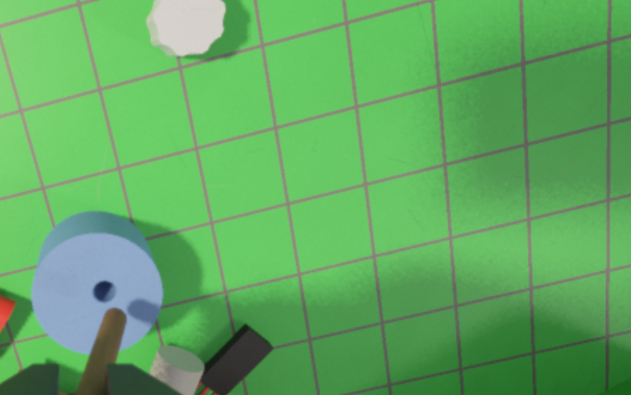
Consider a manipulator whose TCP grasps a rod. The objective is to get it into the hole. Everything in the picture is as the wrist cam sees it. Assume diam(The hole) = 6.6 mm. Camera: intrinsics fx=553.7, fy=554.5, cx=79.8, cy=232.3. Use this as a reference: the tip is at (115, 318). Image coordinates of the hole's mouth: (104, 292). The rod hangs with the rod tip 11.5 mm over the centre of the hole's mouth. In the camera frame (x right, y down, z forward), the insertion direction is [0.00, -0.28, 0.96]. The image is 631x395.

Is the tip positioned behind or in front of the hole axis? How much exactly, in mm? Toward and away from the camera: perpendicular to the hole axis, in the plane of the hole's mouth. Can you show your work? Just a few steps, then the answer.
Tip at (115, 318), hole at (104, 292)
Gap along the axis ≈ 11.5 mm
Pushed straight in, it lands at (112, 301)
Its miss has a component of 10.0 px away from the viewer
Scale that way ≈ 3.24 px/mm
Offset = 10.0 / 3.24 = 3.1 mm
Answer: 3.1 mm behind

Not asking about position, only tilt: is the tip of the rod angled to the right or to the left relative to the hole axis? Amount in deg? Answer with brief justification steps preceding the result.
Tip at (115, 318)
30 mm back along its center line: (96, 377)
If it were straight, that would be at (123, 378)
The difference has a component of 26.7 px to the left
At about 4.64 px/mm, that's 26.7 / 4.64 = 5.8 mm
Its tail end leans asin(5.8 / 30) = 11° that way, so its tip points to the right
Answer: 11° right

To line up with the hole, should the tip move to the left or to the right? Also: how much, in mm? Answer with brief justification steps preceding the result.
Tip at (115, 318), hole at (104, 292)
Gap along the axis ≈ 11.5 mm
Pushed straight in, it lands at (112, 301)
Its miss has a component of 6.8 px to the right
Scale that way ≈ 3.5 px/mm
Offset = 6.8 / 3.5 = 1.9 mm
Answer: 1.9 mm left

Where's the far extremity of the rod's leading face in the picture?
(116, 329)

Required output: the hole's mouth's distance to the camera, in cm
15.9 cm

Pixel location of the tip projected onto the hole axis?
(106, 308)

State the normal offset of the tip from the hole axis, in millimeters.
3.6
